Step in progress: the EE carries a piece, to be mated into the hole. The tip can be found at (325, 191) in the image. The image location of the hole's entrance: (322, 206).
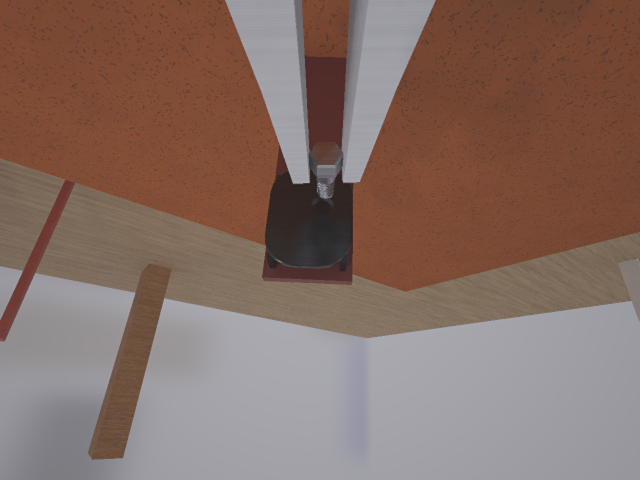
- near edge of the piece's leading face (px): (325, 198)
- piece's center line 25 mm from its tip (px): (326, 157)
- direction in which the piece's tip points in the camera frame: [0.01, 0.41, 0.91]
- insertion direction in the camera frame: [0.01, 0.43, 0.90]
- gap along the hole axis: 12.9 mm
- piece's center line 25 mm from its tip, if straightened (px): (326, 156)
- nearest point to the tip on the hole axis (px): (322, 191)
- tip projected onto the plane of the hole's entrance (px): (325, 206)
